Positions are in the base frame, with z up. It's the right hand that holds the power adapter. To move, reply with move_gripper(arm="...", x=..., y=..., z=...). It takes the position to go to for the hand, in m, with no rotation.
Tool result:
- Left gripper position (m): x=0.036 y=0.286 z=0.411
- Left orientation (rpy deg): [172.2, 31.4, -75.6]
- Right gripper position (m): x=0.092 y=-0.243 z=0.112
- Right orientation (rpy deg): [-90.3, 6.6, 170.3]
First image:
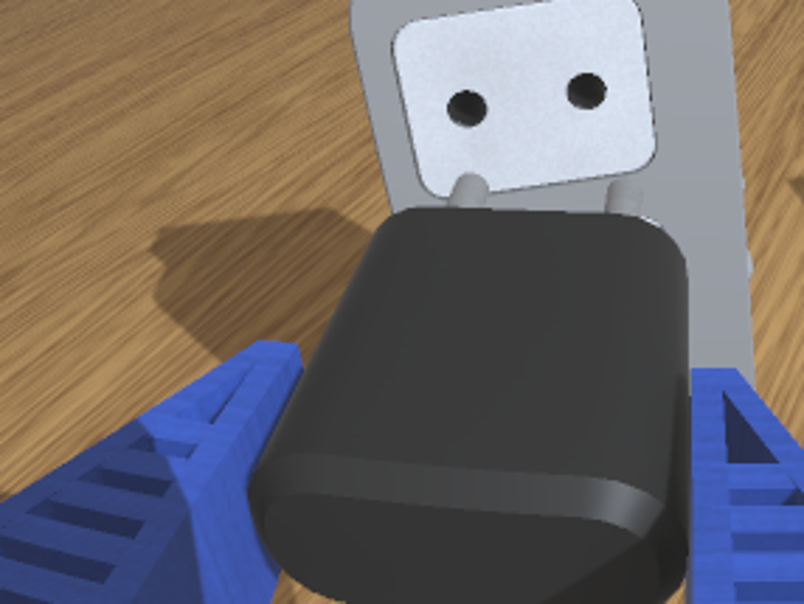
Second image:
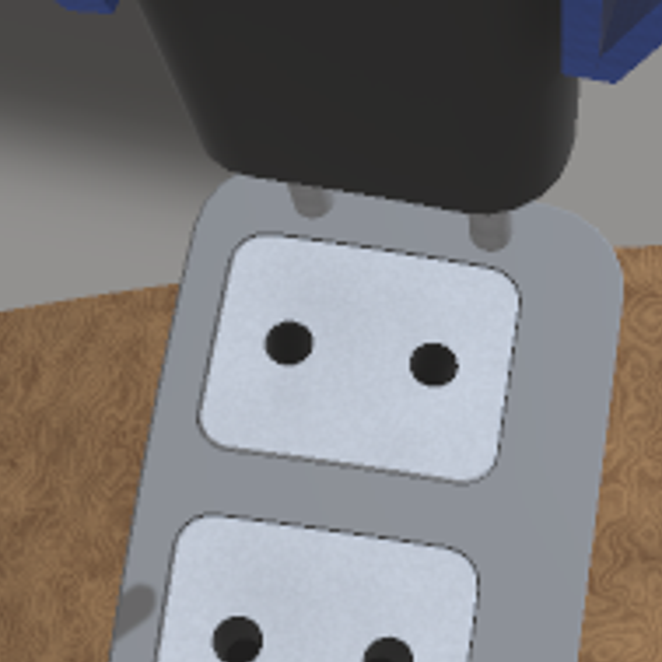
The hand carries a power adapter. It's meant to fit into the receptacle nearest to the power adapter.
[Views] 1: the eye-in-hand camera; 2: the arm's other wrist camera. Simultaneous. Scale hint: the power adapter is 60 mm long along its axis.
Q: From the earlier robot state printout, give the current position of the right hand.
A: x=0.092 y=-0.243 z=0.112
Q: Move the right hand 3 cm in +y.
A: move_gripper(arm="right", x=0.092, y=-0.213, z=0.112)
